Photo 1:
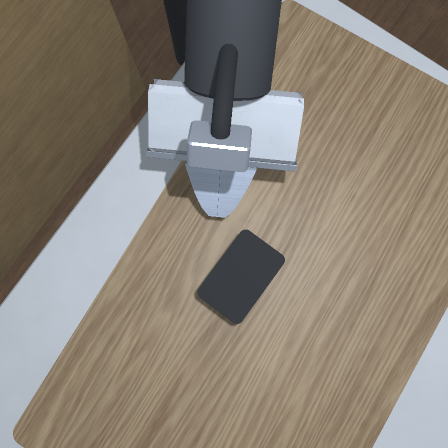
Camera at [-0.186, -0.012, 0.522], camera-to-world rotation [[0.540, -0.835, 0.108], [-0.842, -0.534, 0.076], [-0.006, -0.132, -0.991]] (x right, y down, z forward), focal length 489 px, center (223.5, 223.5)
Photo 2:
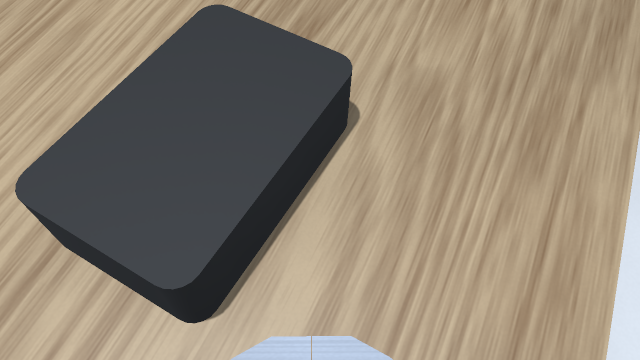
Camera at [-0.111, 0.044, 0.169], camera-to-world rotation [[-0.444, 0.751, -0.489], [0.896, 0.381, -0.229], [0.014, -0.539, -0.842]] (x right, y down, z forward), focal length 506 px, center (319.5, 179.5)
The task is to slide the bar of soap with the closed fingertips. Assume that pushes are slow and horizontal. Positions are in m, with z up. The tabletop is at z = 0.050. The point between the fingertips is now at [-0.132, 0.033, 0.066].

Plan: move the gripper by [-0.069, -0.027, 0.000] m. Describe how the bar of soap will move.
It slides, and turns counterclockwise by about 15° (seen from above).

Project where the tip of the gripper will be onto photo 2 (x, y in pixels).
[335, 83]

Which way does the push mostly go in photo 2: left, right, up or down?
up
